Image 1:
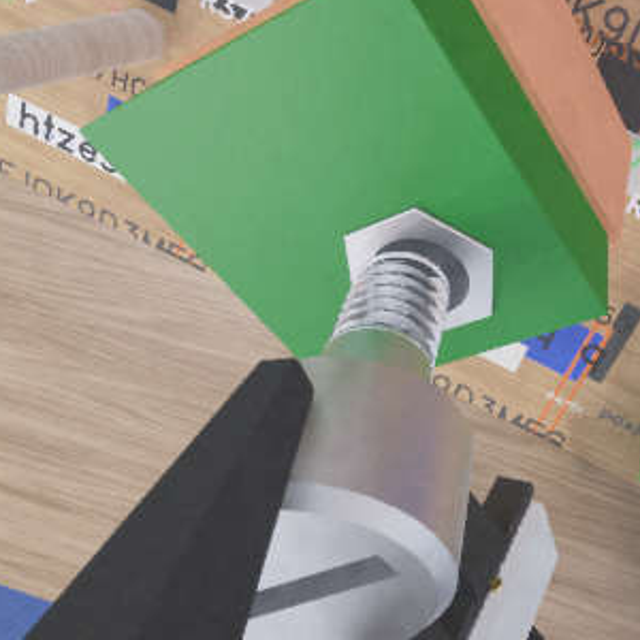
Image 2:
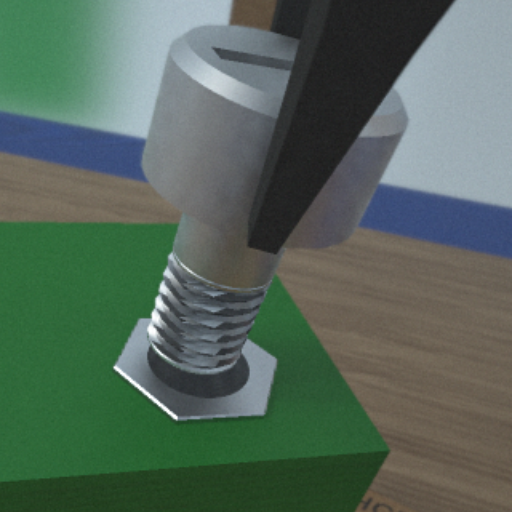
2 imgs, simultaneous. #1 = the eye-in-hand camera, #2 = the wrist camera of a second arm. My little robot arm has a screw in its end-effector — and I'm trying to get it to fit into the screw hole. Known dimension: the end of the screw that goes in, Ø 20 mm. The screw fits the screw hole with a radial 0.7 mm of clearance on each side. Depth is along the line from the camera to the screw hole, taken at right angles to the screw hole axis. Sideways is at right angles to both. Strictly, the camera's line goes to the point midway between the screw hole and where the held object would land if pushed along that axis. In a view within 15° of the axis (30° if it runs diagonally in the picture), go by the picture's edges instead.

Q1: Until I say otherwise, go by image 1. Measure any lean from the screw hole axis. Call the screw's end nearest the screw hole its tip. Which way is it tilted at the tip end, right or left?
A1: left
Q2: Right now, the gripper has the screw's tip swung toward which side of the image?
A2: Left
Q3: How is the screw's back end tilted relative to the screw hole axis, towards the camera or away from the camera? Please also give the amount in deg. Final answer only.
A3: towards, 3°
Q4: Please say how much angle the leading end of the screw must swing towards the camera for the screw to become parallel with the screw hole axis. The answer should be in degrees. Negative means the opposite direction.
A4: 3
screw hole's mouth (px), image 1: (420, 278)
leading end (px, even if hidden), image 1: (404, 286)
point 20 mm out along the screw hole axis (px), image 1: (388, 354)
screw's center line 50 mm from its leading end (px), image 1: (317, 548)
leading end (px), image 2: (192, 344)
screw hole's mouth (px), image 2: (198, 362)
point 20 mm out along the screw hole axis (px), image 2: (220, 280)
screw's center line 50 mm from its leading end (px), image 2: (282, 98)
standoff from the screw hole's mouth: 3 mm
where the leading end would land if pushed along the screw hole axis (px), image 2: (188, 357)
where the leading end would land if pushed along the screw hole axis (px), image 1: (409, 274)
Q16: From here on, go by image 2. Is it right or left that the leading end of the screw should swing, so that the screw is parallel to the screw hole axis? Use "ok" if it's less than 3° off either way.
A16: right
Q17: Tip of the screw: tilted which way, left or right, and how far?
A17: 5° to the left
